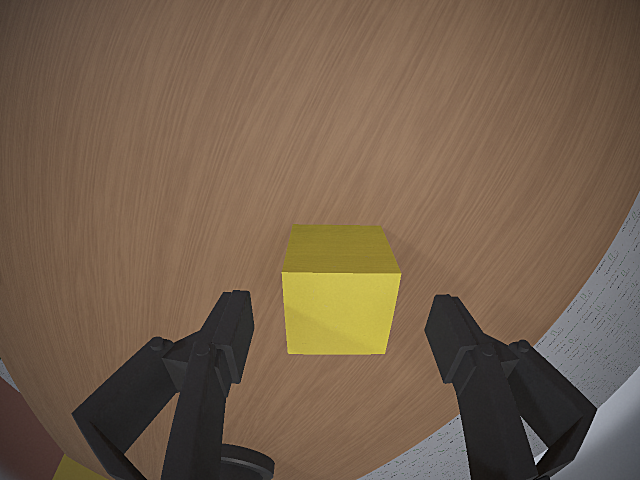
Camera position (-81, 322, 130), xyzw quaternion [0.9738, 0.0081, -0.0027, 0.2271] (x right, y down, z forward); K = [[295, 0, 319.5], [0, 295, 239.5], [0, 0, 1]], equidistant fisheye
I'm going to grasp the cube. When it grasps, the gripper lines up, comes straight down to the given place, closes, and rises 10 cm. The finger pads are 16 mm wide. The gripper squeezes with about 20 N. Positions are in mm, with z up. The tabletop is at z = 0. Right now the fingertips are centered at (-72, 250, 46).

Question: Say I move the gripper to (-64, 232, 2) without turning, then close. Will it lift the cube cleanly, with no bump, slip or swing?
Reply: Yes.

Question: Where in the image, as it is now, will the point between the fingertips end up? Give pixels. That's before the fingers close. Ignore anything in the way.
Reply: (351, 286)

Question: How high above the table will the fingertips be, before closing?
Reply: 2 mm

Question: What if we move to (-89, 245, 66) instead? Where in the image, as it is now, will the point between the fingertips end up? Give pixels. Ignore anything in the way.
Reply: (293, 363)

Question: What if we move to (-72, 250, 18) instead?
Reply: (339, 274)

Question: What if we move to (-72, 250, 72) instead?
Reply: (347, 367)

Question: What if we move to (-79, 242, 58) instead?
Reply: (323, 353)

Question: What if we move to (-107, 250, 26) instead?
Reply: (258, 282)
